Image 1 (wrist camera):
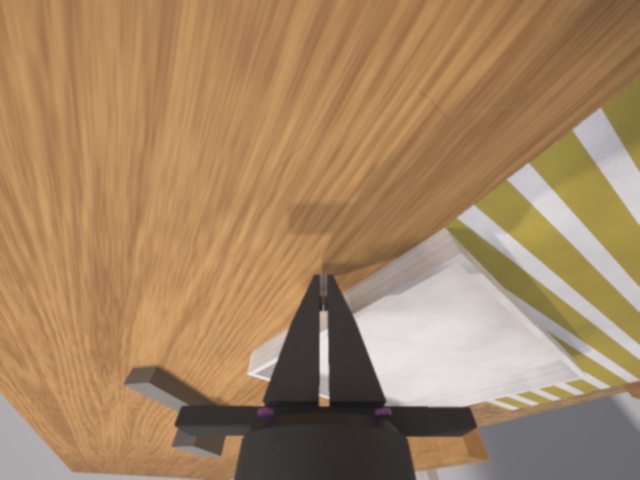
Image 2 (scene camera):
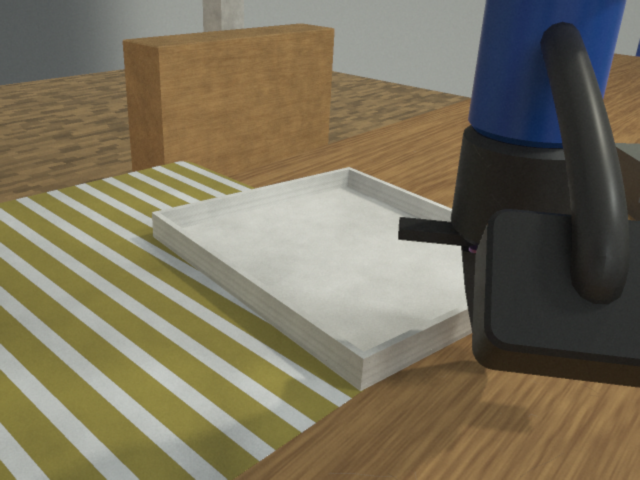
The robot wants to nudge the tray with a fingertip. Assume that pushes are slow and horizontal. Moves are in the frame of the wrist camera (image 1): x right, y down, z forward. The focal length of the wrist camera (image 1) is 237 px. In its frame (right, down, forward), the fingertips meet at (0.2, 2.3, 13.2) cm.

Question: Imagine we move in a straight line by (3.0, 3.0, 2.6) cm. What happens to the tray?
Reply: It slides along with almost no turn.

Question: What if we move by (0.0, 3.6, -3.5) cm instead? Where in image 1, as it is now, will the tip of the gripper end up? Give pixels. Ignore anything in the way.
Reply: (324, 383)

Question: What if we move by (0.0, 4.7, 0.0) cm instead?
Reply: (323, 366)
